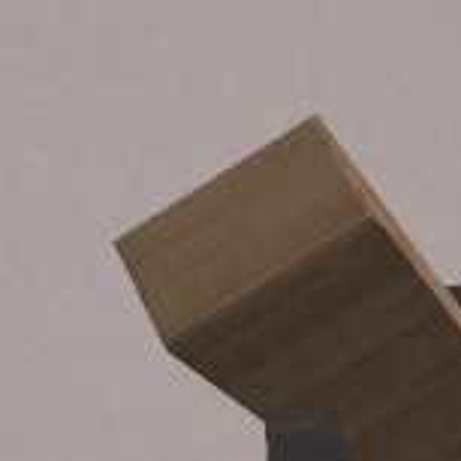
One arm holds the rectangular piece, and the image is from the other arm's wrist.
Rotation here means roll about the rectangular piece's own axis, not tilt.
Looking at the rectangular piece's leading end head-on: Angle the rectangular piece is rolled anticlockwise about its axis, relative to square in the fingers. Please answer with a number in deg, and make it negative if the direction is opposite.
26
